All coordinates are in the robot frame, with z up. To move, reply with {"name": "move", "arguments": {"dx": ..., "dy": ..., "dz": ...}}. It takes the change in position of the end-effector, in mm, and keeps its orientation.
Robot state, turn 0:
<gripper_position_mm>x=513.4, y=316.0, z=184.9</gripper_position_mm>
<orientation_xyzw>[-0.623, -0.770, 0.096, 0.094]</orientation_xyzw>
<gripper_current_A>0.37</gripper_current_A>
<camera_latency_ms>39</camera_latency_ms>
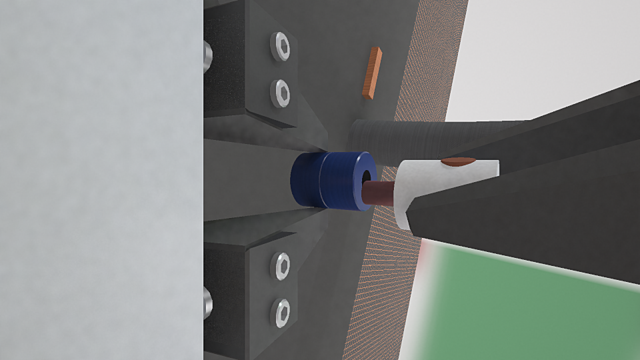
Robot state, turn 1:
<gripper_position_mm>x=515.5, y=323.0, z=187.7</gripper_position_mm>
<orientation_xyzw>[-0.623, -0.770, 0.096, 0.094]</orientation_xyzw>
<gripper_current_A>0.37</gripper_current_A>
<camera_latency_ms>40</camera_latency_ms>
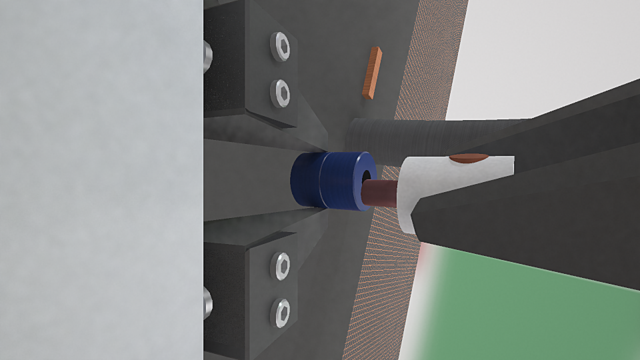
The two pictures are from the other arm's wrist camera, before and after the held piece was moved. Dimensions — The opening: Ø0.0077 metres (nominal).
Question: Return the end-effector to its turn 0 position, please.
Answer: {"name": "move", "arguments": {"dx": -2.1, "dy": -7.0, "dz": -2.8}}
